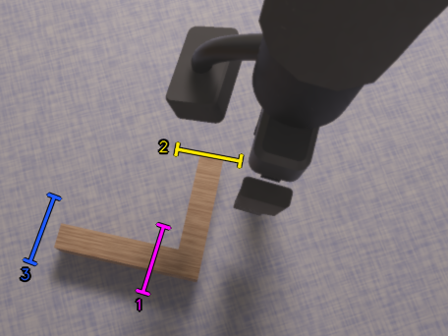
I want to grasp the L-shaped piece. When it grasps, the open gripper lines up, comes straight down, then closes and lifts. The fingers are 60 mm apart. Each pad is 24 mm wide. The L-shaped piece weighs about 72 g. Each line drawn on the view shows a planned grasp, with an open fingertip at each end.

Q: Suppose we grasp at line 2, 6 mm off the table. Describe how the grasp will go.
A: It's held firmly, and lifts cleanly.
